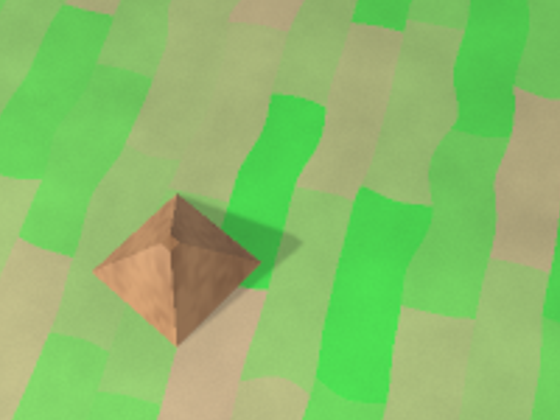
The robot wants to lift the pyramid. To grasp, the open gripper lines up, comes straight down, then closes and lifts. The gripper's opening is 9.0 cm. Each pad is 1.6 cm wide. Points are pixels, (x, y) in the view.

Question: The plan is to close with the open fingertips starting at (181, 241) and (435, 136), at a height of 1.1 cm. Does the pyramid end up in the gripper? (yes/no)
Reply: no
